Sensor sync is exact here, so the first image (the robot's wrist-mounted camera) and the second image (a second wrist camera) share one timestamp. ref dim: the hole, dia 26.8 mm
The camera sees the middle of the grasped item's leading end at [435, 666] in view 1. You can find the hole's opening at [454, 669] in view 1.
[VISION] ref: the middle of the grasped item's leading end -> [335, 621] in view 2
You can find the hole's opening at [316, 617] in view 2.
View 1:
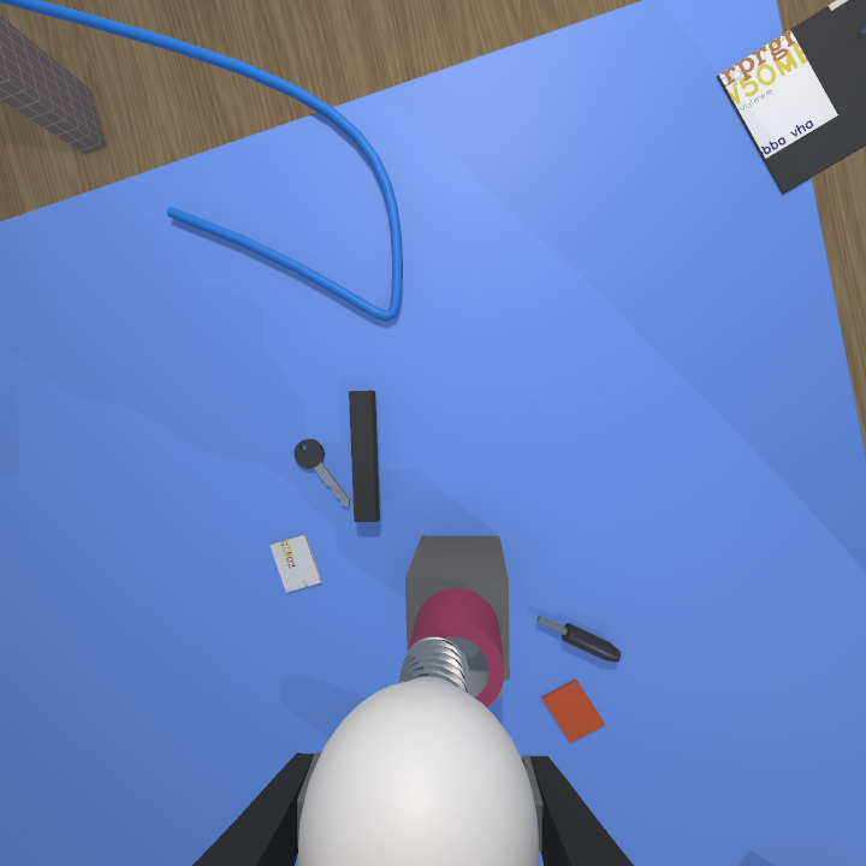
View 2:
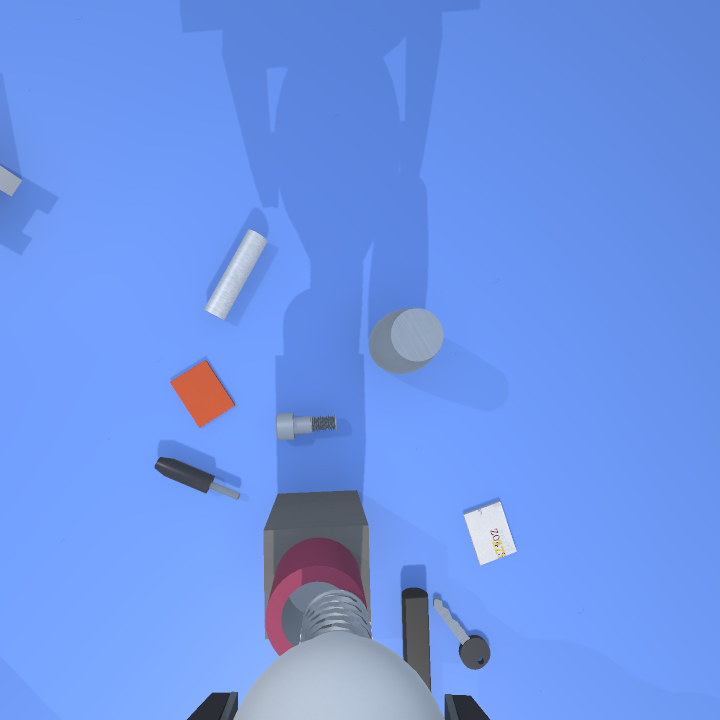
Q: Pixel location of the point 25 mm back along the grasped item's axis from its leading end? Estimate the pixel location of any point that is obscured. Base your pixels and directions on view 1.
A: [430, 713]
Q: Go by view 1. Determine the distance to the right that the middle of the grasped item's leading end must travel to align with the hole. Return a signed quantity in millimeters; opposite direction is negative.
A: 7.3
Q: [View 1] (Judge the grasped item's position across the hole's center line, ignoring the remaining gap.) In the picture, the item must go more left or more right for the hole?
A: More right
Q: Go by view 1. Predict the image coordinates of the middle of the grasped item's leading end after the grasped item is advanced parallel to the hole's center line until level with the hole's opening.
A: [435, 665]
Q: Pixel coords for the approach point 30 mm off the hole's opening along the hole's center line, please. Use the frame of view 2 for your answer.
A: [315, 673]
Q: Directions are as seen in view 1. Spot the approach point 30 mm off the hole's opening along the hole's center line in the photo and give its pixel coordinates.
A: [449, 732]
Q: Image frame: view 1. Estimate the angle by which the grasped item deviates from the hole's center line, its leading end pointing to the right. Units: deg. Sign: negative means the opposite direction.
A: -1
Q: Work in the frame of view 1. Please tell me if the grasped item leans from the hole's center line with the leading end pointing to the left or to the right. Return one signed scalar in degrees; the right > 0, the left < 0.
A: -1
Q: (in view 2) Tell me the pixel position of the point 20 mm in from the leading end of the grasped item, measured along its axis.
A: [336, 658]
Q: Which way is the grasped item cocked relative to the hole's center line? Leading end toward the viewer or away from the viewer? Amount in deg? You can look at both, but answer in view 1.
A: 2 degrees away
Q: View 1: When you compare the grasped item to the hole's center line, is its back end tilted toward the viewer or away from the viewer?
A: toward
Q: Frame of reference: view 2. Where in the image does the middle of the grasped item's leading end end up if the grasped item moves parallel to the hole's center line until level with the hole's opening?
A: [335, 620]
